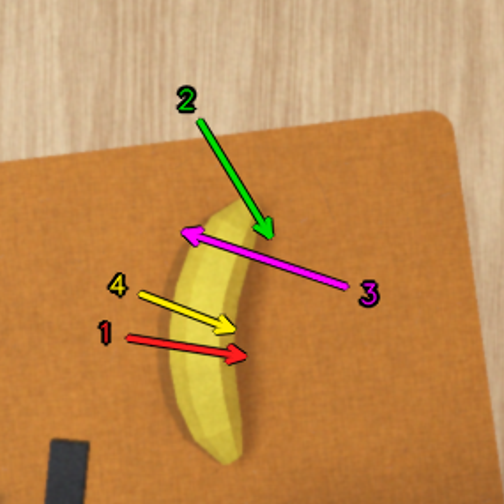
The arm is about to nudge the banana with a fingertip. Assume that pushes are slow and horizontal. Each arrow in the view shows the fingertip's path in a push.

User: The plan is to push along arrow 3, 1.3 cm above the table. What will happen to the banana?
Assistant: It slides, and turns counterclockwise by about 30° (seen from above).
